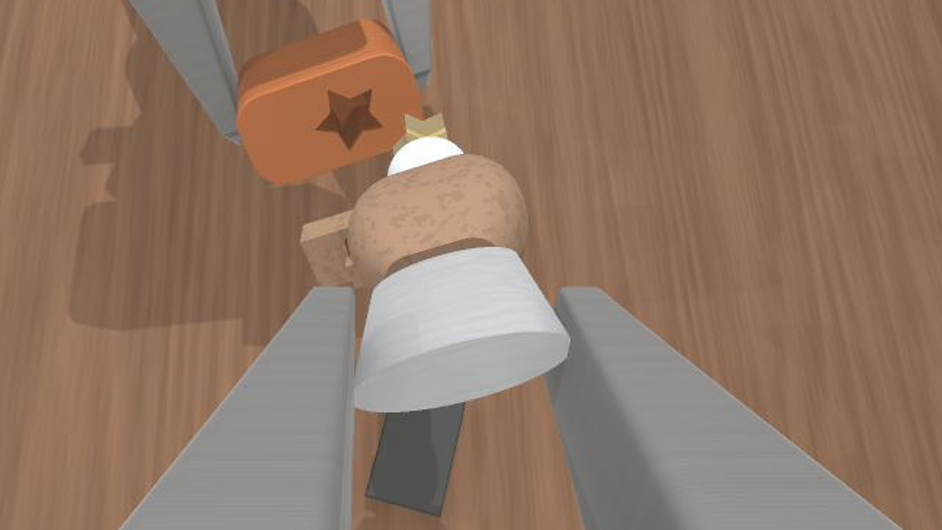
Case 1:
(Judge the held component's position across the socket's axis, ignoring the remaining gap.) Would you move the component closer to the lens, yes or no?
Yes

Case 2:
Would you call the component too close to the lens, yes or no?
No

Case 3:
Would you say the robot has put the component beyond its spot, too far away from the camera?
Yes

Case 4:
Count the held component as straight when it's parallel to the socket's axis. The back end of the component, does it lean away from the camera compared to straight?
No

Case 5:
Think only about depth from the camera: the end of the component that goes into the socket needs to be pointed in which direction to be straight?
Toward the camera

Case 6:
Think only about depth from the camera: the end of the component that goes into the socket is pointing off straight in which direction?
Away from the camera

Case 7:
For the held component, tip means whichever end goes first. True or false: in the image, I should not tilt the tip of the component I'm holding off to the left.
False

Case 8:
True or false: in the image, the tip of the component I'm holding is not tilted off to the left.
True

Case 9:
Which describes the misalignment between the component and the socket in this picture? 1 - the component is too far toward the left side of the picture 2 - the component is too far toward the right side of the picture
2
